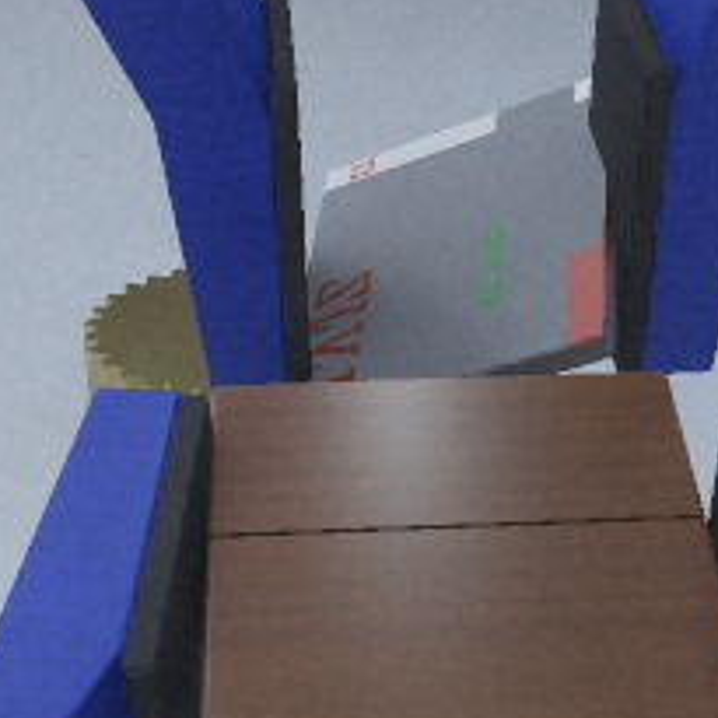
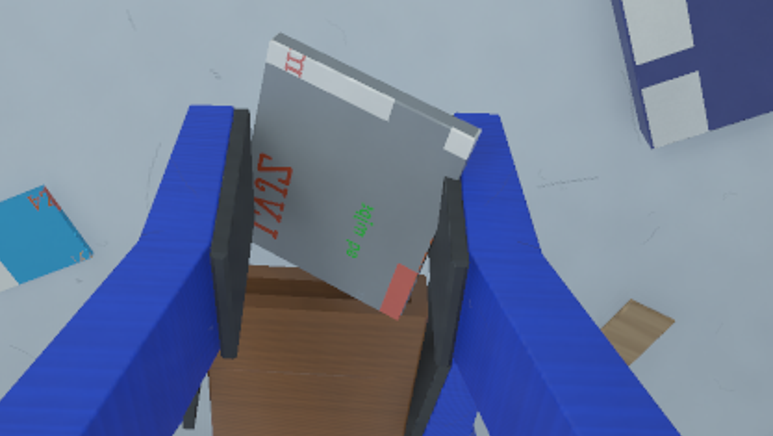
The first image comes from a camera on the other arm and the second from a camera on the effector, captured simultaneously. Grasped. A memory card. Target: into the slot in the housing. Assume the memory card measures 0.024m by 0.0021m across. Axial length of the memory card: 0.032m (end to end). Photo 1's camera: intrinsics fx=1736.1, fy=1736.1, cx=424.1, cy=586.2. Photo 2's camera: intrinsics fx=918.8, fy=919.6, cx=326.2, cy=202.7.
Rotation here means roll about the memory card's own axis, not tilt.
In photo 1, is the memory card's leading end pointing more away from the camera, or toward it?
toward
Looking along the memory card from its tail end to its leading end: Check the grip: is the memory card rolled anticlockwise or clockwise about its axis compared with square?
clockwise
